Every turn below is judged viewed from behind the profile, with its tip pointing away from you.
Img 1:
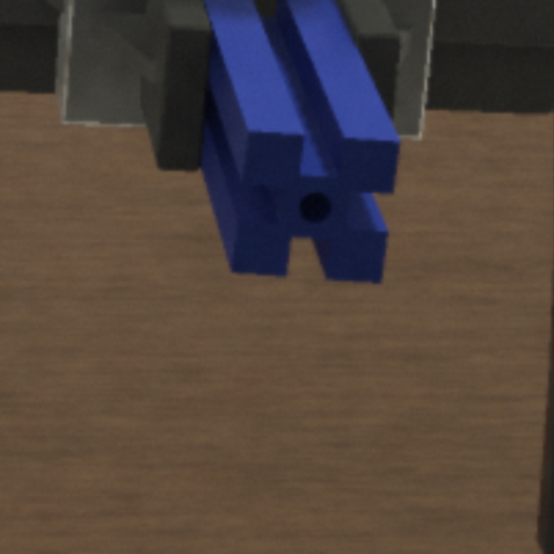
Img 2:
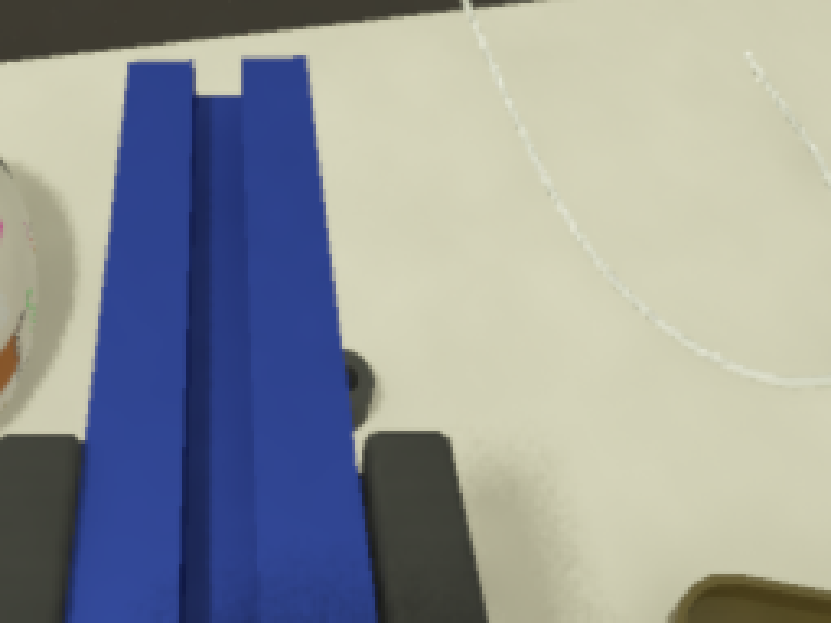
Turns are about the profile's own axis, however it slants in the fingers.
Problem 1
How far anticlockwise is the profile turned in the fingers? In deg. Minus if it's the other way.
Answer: 2
